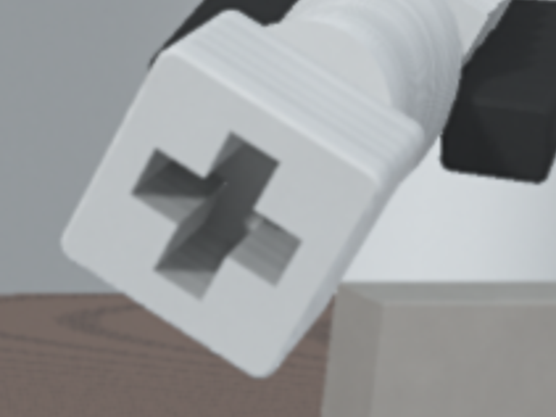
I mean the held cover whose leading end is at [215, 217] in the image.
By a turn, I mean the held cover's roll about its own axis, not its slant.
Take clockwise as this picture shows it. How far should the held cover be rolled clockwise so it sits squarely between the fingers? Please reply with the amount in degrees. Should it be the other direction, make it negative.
-24.8
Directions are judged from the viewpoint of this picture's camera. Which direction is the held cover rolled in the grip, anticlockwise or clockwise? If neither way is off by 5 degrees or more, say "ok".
clockwise
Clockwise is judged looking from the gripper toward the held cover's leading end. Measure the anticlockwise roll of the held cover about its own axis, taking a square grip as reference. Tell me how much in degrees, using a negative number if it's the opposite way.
24.8
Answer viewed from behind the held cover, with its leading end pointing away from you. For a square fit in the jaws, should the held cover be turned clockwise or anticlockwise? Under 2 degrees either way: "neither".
clockwise
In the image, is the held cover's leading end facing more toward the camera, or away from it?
toward
